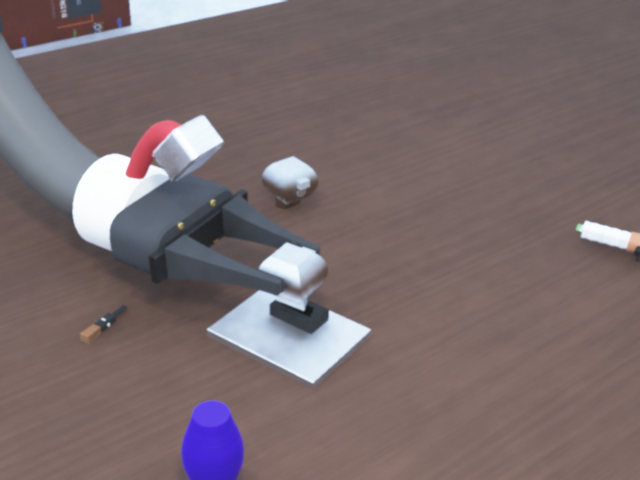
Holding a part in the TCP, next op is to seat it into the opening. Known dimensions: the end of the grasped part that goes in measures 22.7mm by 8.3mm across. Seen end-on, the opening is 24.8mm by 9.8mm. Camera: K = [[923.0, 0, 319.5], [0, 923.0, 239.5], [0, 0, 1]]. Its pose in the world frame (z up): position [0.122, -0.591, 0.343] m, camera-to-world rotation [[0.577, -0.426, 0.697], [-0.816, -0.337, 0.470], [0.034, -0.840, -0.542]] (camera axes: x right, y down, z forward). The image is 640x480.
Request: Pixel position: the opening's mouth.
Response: (299, 306)
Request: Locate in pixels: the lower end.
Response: (293, 302)
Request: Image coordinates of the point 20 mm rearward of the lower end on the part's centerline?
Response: (292, 277)
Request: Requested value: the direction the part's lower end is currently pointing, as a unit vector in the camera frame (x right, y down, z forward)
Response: [0.01, 0.83, 0.56]
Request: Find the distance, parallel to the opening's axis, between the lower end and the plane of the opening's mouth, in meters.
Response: 0.0139 m
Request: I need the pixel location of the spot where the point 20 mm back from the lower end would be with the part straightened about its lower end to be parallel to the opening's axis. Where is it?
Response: (293, 277)
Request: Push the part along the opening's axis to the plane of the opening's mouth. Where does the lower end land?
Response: (292, 319)
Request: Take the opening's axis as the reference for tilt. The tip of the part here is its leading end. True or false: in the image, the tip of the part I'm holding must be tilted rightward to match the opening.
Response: False
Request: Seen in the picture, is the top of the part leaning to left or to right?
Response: left
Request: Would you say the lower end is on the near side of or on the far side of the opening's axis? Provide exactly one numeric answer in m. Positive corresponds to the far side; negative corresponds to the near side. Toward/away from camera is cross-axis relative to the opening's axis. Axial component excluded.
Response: -0.0144
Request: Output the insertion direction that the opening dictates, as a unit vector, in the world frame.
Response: [0.00, 0.00, -1.00]
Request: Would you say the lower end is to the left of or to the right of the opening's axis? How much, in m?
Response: 0.0040 m left
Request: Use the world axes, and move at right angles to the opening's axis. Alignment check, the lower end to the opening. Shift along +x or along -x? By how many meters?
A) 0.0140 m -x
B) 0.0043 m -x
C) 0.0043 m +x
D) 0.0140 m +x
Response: D
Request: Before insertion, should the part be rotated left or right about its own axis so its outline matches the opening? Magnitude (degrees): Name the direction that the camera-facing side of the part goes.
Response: 2.6 deg left
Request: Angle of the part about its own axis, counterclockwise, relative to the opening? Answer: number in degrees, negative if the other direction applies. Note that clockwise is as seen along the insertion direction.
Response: 2.6
